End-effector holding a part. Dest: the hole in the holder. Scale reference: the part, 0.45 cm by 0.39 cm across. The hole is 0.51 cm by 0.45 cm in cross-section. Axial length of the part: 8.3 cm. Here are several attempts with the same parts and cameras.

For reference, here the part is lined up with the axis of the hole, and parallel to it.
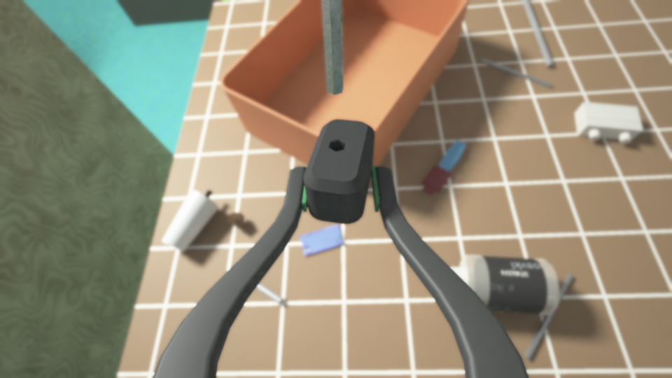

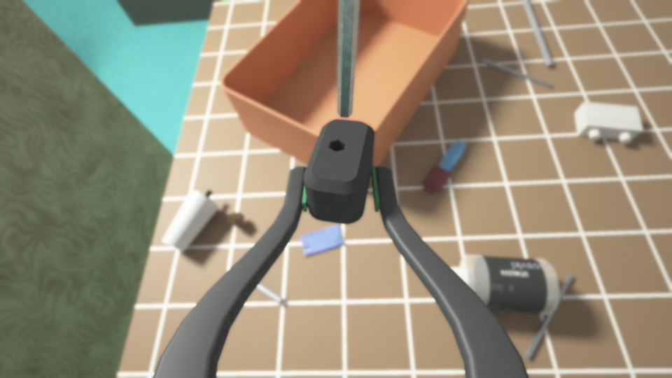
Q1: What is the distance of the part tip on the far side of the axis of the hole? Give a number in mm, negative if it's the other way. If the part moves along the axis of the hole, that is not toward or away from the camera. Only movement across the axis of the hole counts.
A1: +4.0
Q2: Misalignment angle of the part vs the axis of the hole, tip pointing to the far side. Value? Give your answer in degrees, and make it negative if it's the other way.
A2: +2.9
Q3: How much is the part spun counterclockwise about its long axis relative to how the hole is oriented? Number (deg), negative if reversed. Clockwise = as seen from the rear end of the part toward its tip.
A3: -21.3
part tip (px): x=344, y=114
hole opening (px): x=337, y=145
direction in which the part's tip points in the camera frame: [-0.02, 0.63, 0.78]

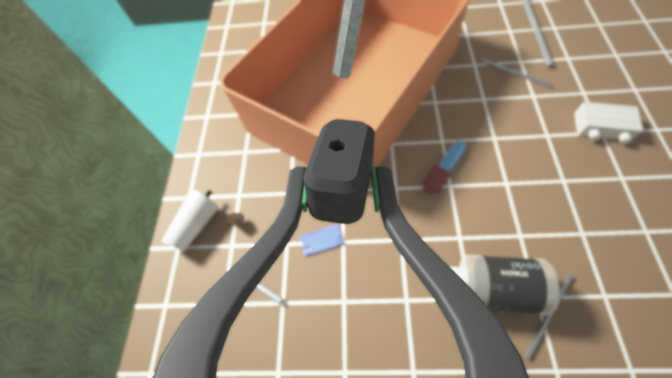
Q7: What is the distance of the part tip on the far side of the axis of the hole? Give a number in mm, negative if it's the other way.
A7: -1.7
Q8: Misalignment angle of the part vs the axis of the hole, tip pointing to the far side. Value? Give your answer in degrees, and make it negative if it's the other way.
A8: -9.9
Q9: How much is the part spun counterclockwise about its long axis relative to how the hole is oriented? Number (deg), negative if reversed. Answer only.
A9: -5.4
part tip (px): x=341, y=75
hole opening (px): x=337, y=145
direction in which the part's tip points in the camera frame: [-0.17, 0.78, 0.61]

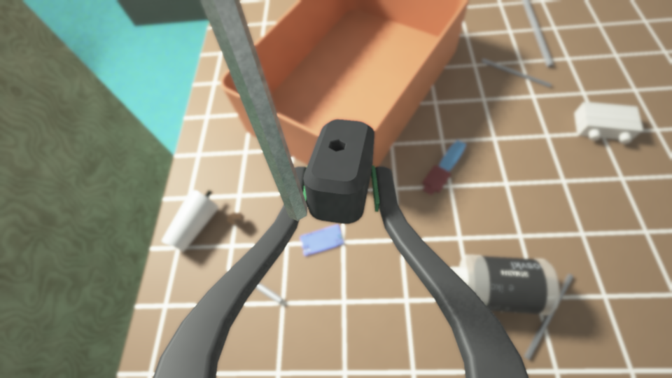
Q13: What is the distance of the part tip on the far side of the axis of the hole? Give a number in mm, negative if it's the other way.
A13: -30.3
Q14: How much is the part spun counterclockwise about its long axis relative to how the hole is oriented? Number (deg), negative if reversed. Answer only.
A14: +12.3
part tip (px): x=298, y=213
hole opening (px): x=337, y=145
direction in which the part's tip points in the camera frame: [0.13, 0.66, 0.74]

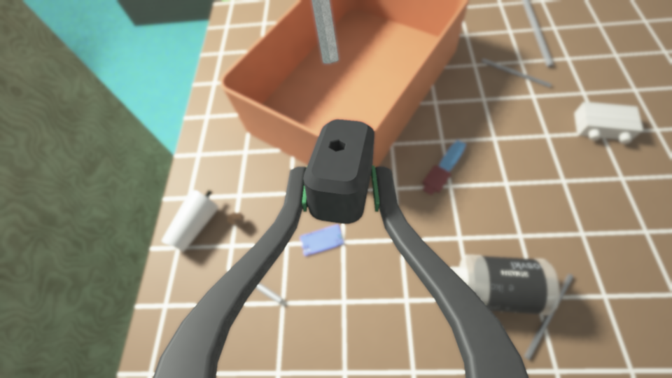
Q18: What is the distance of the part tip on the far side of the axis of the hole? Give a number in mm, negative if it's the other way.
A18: +3.6
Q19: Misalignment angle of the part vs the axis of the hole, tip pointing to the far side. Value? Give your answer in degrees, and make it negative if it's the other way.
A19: -15.4
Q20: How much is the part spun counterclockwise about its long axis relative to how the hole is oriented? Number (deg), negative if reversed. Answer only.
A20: +13.1
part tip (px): x=331, y=61
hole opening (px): x=337, y=145
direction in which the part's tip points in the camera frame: [0.16, 0.83, 0.54]
